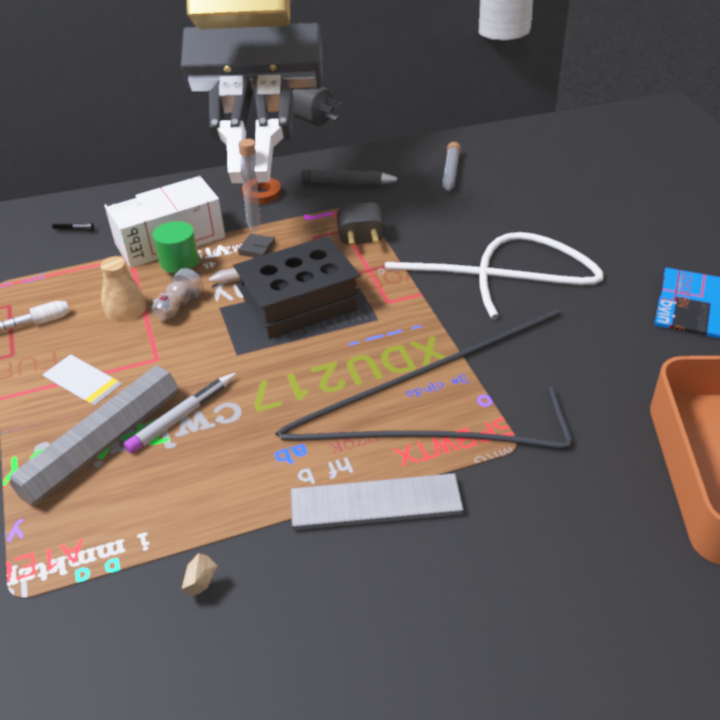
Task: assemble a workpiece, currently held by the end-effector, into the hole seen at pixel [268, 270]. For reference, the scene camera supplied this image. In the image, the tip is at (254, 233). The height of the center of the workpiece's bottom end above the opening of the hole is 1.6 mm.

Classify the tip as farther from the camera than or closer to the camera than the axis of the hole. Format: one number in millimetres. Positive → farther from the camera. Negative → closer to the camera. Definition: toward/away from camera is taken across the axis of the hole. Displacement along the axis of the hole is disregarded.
48

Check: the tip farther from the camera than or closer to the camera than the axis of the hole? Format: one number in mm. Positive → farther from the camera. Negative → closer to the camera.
48

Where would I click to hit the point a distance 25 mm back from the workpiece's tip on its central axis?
(251, 204)

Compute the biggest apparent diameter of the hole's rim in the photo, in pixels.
19

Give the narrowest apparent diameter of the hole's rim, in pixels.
11

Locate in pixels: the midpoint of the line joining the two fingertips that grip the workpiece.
(249, 176)

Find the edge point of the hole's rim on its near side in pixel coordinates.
(269, 275)

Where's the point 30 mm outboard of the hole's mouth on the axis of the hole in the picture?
(264, 235)

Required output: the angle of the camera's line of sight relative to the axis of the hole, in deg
54.1

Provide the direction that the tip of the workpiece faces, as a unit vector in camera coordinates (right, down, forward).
[0.00, 0.77, 0.63]

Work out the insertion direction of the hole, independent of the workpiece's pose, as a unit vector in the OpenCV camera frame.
[0.04, 0.74, 0.68]

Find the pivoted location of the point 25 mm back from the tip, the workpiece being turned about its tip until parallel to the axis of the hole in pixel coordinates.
(250, 205)

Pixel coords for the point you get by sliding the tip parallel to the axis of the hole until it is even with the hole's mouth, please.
(254, 234)
